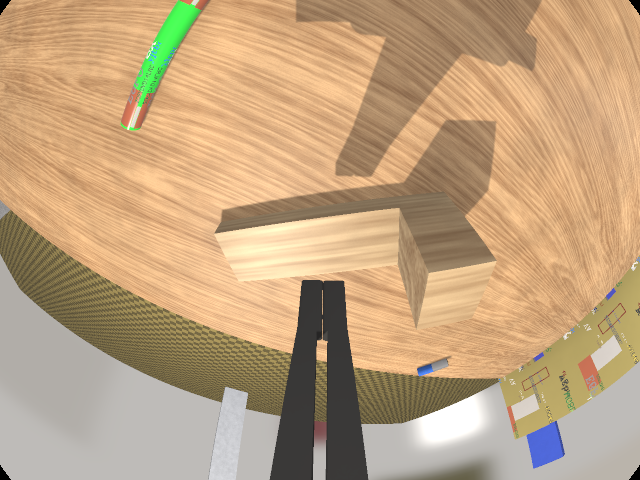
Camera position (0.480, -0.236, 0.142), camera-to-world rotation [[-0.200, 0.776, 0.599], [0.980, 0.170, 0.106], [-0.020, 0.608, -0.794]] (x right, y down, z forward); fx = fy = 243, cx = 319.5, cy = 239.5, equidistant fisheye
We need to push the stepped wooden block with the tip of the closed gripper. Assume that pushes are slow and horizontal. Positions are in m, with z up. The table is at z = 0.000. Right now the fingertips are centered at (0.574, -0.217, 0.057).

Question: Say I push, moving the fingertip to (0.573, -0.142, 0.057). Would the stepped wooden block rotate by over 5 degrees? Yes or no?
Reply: No

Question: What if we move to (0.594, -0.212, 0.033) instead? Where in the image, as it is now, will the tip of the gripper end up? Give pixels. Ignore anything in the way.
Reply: (324, 280)

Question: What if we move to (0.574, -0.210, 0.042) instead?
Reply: (335, 268)

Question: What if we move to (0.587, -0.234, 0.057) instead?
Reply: (288, 296)

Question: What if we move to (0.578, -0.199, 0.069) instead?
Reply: (355, 313)

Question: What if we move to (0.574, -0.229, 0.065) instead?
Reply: (299, 294)

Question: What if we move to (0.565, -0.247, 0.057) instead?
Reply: (267, 264)

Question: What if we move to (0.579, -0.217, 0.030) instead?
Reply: (321, 259)
